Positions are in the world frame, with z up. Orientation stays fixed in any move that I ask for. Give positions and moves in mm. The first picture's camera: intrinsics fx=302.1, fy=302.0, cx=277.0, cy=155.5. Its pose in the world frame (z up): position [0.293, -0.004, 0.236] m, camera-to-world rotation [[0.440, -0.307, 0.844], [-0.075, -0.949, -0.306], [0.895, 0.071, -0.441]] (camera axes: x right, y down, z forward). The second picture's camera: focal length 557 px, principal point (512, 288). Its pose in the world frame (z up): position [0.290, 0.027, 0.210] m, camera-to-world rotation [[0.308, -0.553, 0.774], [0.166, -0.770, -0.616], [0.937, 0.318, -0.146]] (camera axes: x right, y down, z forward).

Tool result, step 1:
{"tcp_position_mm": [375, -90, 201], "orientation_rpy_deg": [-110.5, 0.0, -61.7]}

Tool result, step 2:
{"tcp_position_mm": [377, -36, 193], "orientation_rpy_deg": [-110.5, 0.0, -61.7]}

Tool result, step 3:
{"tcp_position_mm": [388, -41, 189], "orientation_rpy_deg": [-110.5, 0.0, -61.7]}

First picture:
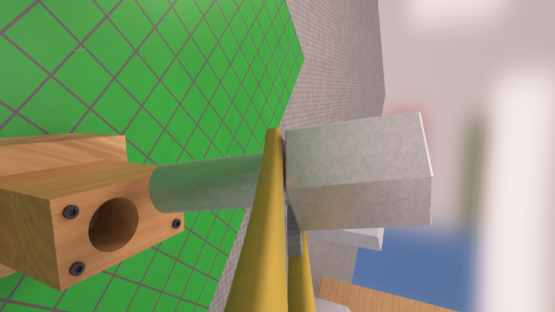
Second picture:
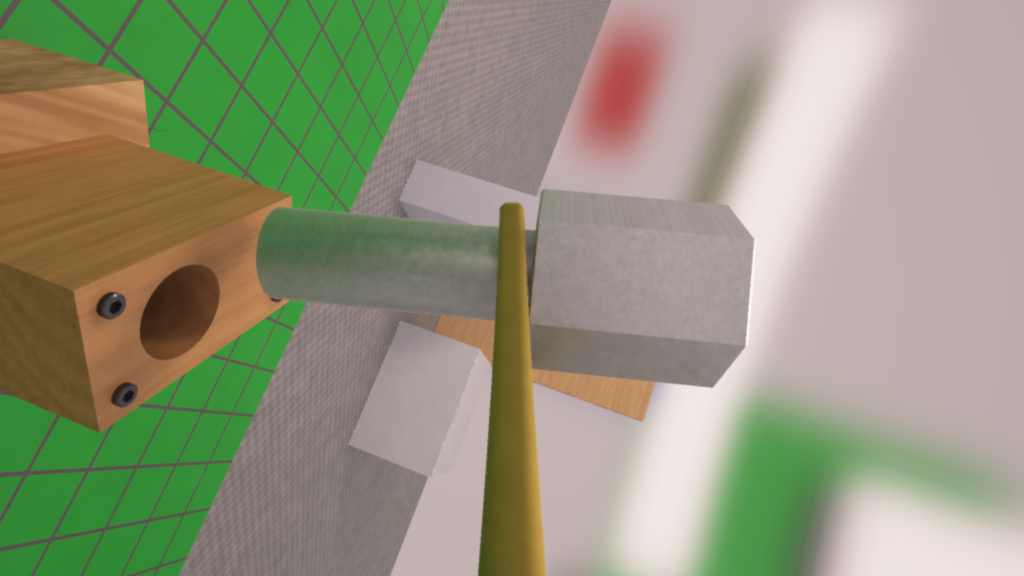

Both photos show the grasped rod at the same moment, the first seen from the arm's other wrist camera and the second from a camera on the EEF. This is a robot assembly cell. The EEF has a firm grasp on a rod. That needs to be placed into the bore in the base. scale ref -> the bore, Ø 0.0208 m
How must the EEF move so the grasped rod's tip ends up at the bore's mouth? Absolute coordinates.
[371, -50, 177]

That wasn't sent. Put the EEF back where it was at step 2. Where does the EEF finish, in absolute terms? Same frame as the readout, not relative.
[377, -36, 193]

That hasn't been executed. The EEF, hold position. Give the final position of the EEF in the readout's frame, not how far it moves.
[388, -41, 189]

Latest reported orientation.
[-110.5, 0.0, -61.7]
